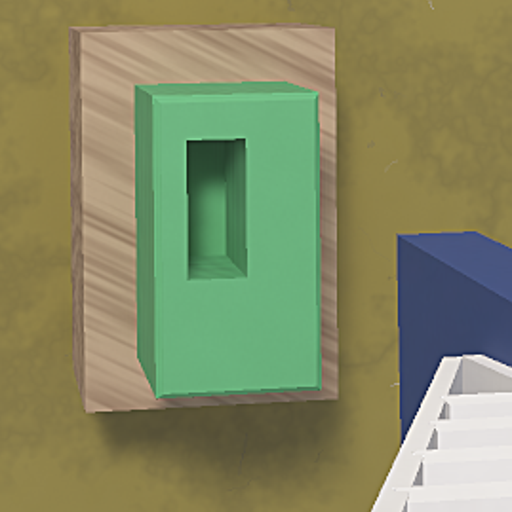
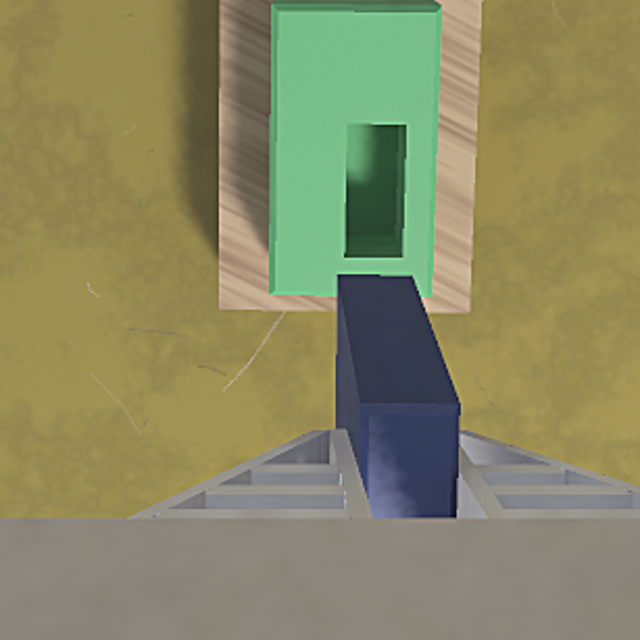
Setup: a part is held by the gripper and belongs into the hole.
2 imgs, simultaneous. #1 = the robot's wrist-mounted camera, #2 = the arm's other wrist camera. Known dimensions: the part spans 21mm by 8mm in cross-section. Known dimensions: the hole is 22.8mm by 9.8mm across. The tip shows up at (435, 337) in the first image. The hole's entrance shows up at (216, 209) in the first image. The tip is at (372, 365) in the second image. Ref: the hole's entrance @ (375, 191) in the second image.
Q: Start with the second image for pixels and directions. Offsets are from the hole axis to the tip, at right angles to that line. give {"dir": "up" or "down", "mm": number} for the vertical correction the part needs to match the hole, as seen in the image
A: {"dir": "up", "mm": 2.2}
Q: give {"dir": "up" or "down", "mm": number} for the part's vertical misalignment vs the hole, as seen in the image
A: {"dir": "down", "mm": 2.2}
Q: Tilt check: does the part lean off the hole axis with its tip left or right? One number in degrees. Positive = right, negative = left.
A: -1
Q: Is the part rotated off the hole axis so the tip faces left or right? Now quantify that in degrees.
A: left, 1°
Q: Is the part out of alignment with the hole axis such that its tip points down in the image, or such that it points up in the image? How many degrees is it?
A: up, 1°
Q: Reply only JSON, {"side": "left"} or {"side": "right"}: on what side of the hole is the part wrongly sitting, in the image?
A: {"side": "left"}
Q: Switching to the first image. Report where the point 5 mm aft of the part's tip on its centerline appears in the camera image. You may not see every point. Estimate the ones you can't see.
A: (457, 354)
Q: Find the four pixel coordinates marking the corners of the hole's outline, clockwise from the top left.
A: (186, 140), (245, 138), (247, 277), (187, 280)
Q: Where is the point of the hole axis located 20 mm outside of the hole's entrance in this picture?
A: (248, 237)
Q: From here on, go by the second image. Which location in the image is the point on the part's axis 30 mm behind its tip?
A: (402, 502)
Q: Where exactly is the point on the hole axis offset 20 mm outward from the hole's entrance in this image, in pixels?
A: (384, 222)
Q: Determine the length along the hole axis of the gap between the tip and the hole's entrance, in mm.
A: 72.5 mm
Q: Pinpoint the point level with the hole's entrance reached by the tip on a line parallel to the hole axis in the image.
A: (343, 204)
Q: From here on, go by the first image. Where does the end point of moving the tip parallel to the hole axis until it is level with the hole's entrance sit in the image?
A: (248, 194)
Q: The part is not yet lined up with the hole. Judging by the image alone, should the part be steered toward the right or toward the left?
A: Toward the left
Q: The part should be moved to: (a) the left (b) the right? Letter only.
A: a
